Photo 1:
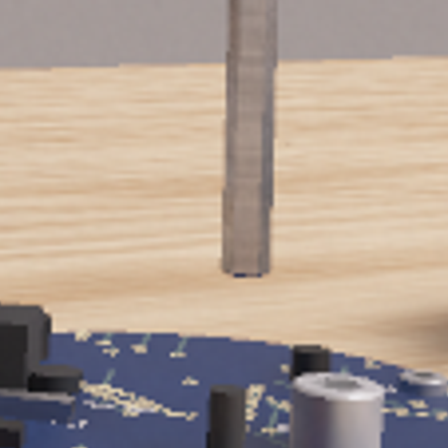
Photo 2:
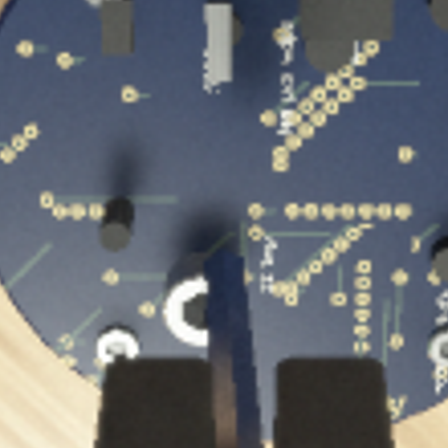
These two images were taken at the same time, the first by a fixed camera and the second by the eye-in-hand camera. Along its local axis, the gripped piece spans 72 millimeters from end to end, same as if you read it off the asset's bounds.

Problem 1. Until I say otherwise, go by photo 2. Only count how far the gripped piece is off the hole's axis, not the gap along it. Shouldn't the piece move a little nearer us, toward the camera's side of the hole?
No

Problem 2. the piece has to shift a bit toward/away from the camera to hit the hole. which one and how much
away, 11.1 mm

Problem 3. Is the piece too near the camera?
Yes

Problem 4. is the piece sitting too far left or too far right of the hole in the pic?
too far right

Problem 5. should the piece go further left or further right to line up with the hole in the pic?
further left

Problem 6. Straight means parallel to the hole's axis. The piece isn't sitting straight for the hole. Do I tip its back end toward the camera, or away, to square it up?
Away

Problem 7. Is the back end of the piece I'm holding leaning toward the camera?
Yes.

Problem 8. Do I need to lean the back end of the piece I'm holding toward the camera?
No.

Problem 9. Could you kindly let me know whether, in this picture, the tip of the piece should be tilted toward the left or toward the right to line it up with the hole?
The tip should be tilted toward the right.

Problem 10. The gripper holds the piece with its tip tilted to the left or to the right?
The tip is tilted to the left.

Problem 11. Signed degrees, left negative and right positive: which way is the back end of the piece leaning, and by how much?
+2.3°
